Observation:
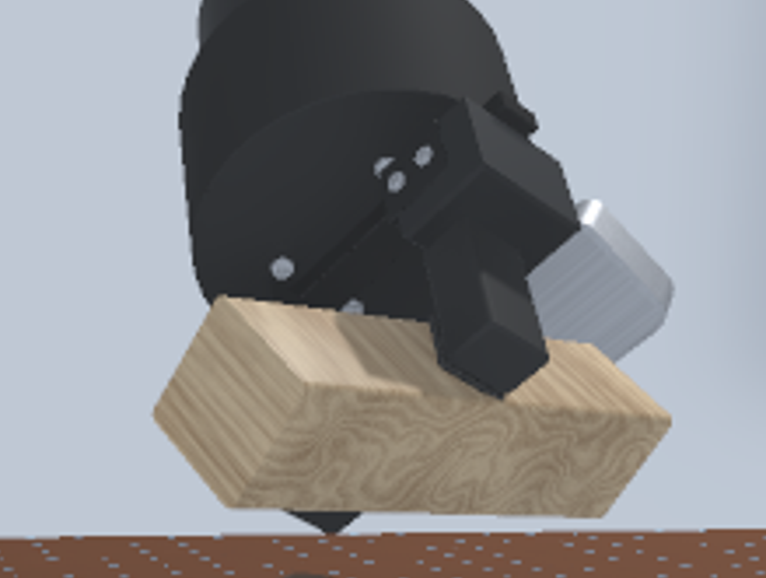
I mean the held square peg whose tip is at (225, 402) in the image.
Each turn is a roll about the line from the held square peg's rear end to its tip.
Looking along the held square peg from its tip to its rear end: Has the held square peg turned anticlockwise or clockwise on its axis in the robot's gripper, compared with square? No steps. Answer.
Anticlockwise
